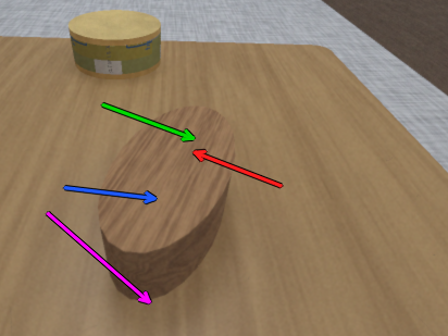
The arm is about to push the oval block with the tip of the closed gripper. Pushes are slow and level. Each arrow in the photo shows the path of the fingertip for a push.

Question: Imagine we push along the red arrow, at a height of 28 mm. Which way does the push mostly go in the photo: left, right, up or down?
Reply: left

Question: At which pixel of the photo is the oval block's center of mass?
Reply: [173, 188]

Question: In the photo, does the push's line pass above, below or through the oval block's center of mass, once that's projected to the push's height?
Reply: Above it

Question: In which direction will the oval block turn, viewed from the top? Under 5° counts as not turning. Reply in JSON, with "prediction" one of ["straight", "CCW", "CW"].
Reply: {"prediction": "CCW"}
